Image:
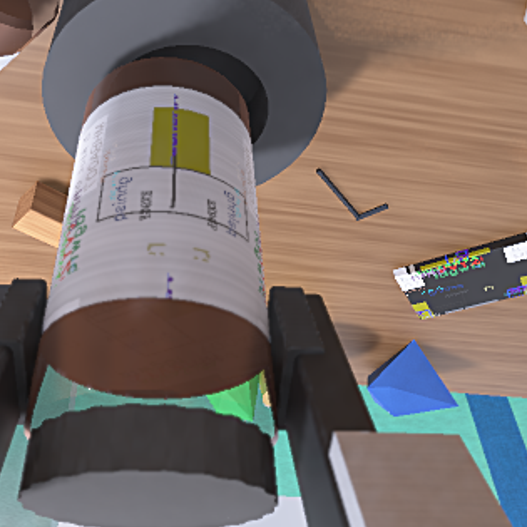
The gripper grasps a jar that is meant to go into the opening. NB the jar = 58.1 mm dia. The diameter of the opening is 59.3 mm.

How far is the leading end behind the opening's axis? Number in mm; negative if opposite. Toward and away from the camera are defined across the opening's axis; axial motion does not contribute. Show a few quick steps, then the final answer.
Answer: Leading end at (167, 122), opening at (187, 114)
Gap along the axis ≈ 5.7 mm
Pushed straight in, it lands at (167, 112)
Its miss has a component of 1.9 px toward the viewer
Scale that way ≈ 2.11 px/mm
Offset = 1.9 / 2.11 = 0.9 mm
Answer: -0.9
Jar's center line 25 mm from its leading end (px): (164, 173)
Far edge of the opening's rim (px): (184, 170)
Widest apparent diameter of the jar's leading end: 151 px
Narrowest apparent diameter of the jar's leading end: 115 px
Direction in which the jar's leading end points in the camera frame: [0.01, -0.76, 0.65]
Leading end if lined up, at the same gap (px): (187, 125)
